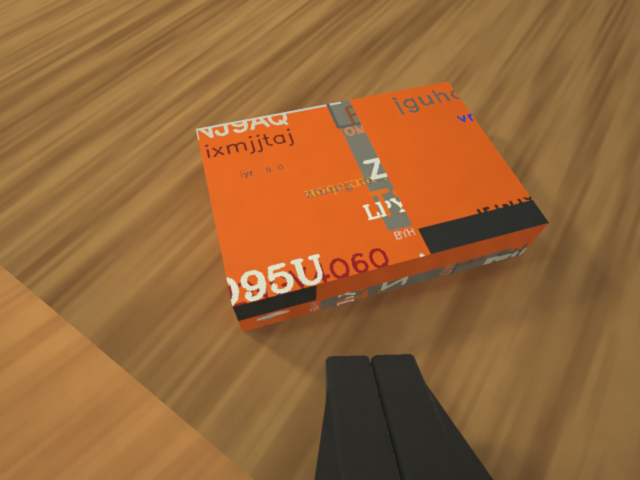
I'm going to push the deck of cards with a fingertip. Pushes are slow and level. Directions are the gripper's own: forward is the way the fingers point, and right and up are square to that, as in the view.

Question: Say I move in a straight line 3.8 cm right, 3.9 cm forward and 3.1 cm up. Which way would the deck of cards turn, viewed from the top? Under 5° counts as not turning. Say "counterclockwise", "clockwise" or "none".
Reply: counterclockwise

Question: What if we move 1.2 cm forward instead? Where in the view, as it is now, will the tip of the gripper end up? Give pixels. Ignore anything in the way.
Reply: (361, 357)

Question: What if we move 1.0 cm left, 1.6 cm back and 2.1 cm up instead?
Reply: (329, 354)

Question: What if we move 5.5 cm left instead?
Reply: (132, 396)
